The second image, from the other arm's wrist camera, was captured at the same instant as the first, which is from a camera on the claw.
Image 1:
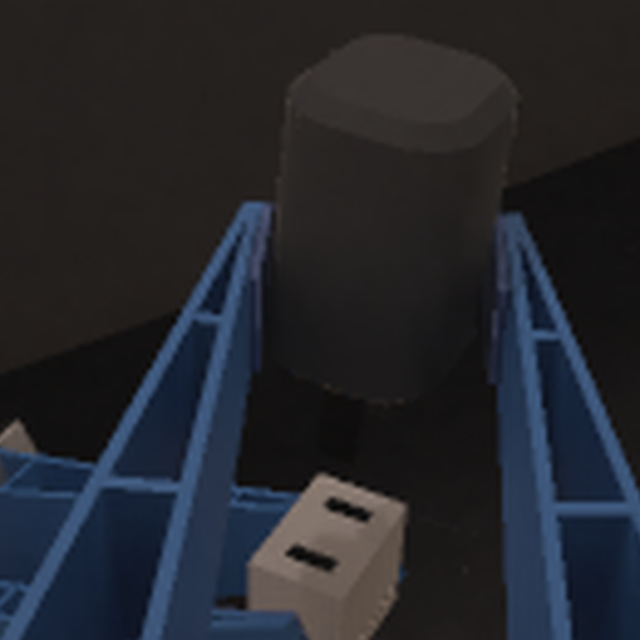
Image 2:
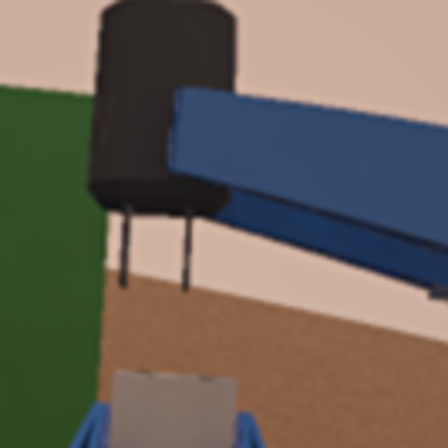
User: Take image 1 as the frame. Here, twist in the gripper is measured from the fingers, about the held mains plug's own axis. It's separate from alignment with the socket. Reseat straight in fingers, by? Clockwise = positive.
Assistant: -23.8°

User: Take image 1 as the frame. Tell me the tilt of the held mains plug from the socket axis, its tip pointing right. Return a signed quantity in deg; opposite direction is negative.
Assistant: -2.9

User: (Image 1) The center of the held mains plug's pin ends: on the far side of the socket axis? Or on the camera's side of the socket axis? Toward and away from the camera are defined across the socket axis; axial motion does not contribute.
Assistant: Far side

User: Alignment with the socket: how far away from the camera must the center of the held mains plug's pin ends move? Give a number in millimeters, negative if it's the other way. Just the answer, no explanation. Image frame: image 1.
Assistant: -5

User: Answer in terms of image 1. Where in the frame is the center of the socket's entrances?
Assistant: [330, 533]

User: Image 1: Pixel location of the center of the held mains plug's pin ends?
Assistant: [355, 434]

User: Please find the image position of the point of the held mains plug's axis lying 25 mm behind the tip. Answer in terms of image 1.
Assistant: [375, 301]

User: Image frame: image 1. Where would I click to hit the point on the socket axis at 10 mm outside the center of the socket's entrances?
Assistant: [333, 487]

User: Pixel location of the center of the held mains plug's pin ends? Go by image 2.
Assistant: [154, 289]

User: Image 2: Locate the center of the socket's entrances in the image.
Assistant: [175, 375]

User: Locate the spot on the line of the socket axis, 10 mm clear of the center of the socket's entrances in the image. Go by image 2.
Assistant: [178, 326]

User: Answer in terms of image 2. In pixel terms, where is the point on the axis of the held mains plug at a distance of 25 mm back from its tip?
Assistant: [161, 170]

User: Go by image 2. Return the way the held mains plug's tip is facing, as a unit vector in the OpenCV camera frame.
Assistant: [-0.06, 1.00, -0.03]

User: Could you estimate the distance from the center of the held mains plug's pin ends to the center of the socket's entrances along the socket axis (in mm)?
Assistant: 17

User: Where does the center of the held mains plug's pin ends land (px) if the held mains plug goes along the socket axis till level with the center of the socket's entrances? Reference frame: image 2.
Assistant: [148, 373]

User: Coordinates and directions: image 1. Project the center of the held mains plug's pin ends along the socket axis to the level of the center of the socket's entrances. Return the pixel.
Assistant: [349, 514]
